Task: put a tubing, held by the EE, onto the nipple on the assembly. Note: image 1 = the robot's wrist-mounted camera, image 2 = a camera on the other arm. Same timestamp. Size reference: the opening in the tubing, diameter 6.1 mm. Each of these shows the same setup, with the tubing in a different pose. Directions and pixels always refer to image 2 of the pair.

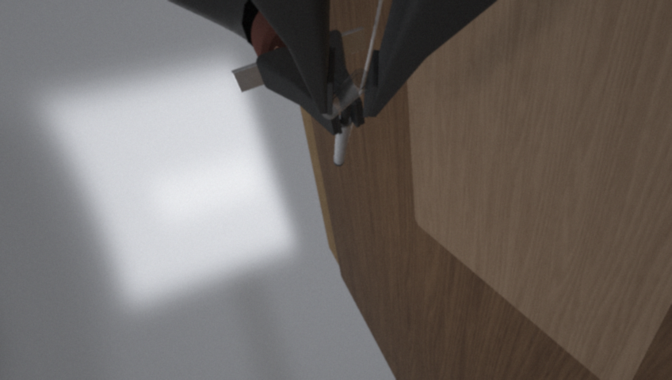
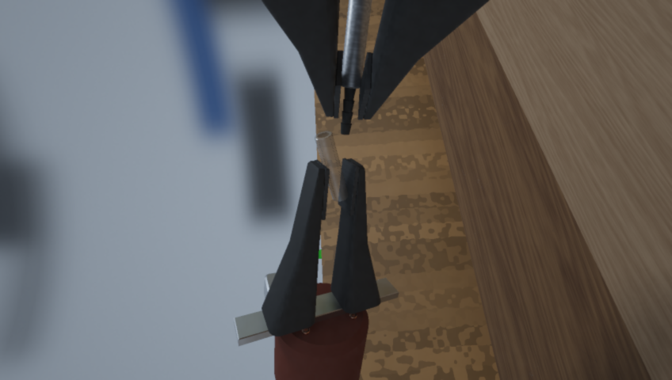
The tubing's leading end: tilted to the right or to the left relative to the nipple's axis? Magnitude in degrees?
19° left
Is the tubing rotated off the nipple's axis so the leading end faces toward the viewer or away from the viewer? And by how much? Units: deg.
10° toward
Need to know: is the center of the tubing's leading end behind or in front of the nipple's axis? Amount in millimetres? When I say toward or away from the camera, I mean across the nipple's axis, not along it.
0.1 mm behind
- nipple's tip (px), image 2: (345, 133)

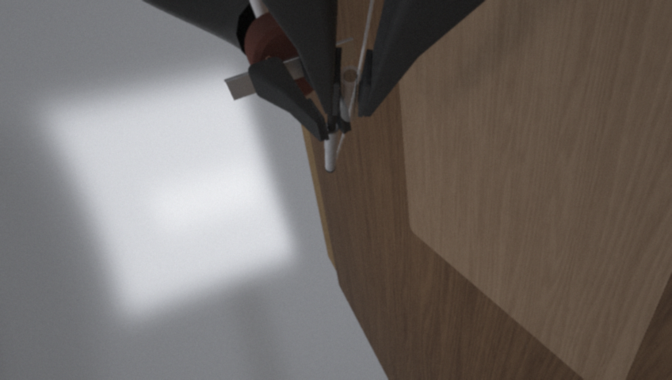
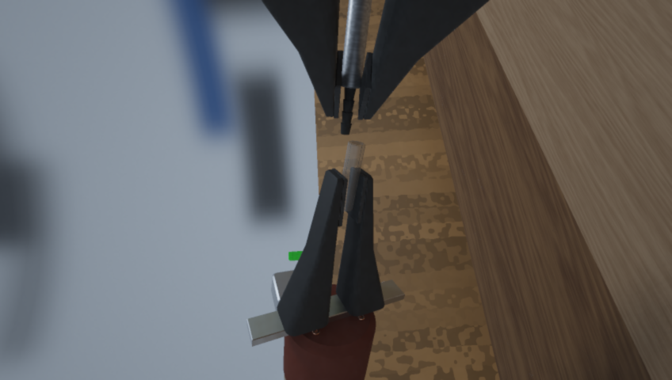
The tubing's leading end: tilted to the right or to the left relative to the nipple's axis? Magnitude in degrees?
3° right
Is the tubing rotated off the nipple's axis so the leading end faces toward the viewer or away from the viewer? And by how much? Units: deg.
1° away
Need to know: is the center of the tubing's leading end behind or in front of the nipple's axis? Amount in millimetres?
7.5 mm behind
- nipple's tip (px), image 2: (345, 133)
